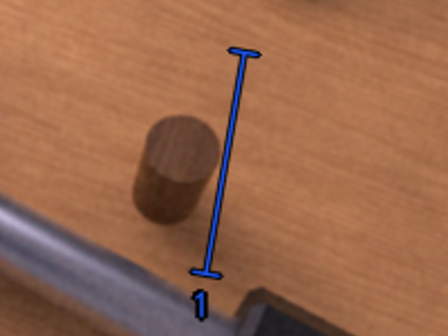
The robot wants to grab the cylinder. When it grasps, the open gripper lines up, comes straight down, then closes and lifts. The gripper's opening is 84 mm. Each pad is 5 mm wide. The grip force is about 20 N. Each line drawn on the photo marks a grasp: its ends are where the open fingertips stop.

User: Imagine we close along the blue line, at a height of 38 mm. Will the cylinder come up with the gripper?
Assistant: No.
